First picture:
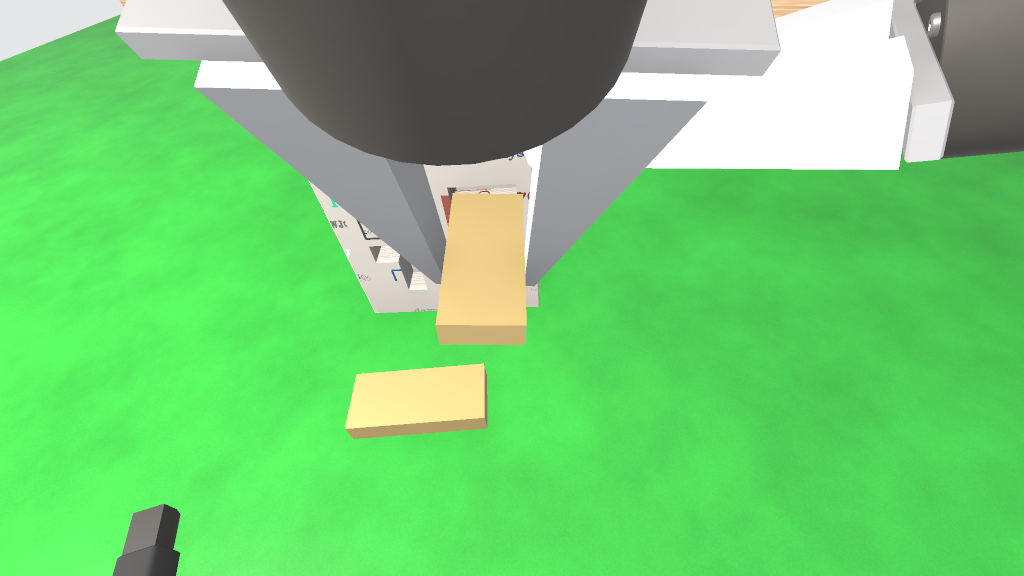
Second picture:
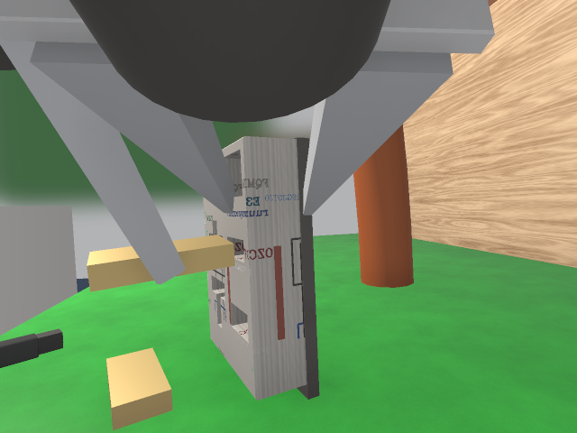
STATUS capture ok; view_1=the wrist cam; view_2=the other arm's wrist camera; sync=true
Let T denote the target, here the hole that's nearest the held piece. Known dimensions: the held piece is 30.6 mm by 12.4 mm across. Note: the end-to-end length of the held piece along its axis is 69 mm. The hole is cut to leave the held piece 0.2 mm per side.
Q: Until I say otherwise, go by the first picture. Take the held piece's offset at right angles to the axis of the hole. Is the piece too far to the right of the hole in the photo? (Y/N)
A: Y
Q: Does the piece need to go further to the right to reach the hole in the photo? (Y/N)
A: N
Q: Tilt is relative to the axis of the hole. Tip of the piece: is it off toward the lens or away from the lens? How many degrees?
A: Toward the lens, 2.7°
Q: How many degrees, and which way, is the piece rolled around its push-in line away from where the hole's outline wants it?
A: 5.7° clockwise.
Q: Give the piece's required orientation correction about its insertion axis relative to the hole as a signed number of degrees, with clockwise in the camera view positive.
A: -5.7°
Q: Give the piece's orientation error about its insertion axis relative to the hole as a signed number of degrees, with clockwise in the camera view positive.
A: 5.7°
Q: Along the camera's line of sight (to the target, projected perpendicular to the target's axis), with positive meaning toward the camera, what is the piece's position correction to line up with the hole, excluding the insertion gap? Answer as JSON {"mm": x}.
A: {"mm": -1.2}
